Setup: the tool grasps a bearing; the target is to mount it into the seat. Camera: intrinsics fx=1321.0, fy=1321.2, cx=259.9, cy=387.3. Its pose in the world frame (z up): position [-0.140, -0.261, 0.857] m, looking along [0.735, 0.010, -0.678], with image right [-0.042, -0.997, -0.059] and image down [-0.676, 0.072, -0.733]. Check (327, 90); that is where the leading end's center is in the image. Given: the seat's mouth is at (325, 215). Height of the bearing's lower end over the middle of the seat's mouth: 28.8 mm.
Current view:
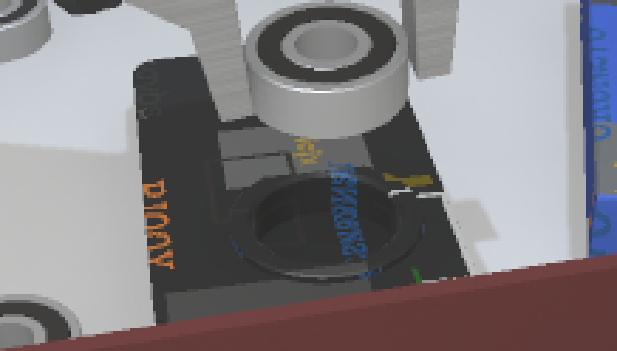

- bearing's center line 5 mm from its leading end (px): (326, 63)
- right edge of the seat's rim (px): (400, 212)
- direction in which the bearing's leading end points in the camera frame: [0.05, 0.68, 0.73]
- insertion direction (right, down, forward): [0.06, 0.73, 0.68]
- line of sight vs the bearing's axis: 56°
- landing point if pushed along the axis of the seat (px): (331, 233)

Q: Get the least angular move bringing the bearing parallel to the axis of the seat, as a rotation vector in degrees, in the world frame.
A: [0, 4, 0]

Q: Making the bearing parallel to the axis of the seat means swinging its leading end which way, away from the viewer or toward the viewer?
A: toward

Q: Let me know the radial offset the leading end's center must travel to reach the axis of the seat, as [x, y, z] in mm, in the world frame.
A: [5.6, 0.6, 0.0]

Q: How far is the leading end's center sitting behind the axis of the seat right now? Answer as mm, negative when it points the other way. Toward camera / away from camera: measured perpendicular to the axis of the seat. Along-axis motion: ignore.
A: -5.5

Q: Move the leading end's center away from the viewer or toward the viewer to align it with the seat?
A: away

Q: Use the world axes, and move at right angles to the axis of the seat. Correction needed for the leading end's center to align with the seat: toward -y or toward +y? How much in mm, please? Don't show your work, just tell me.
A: 0.6 mm +y

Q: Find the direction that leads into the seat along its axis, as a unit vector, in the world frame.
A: [0.00, 0.00, -1.00]
